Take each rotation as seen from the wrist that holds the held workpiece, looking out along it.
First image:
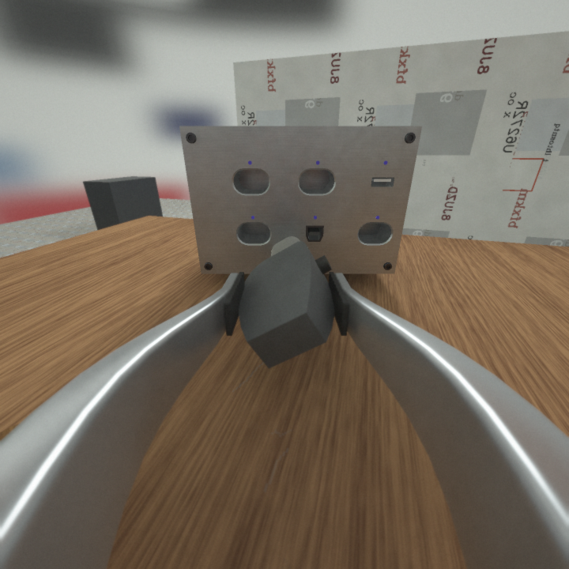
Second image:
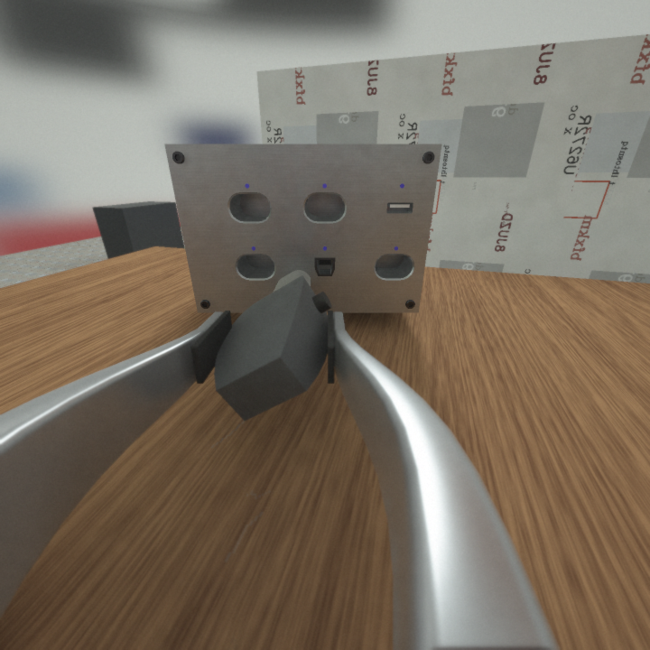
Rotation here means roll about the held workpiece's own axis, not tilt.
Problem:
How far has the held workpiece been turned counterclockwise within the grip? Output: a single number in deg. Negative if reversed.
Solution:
+31

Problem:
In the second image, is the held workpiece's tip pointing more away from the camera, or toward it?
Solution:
Away
